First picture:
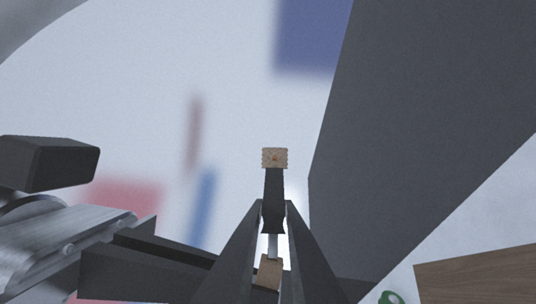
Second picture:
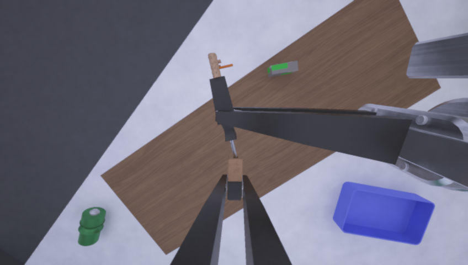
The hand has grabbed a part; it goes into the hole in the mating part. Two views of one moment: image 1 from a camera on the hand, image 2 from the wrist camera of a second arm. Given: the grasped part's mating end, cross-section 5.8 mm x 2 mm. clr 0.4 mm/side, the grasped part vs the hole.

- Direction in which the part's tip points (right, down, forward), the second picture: [0.21, 0.94, 0.26]
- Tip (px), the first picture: (272, 257)
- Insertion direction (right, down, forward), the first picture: [-0.20, 0.98, 0.05]
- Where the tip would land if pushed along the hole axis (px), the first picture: (272, 258)
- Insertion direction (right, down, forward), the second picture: [-0.03, 1.00, 0.08]
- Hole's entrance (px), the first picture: (272, 258)
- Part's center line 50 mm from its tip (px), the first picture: (274, 166)

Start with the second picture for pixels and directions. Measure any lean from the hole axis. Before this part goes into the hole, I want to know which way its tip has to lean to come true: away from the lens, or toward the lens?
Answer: Toward the lens

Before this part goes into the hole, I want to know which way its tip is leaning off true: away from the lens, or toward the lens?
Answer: Away from the lens
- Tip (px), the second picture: (235, 155)
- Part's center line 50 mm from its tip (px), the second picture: (216, 75)
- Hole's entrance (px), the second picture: (235, 157)

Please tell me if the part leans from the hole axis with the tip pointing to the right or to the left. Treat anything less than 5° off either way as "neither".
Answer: Right

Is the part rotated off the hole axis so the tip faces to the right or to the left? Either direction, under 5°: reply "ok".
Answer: Right
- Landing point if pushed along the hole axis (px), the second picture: (235, 157)
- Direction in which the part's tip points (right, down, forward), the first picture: [-0.03, 0.98, -0.19]
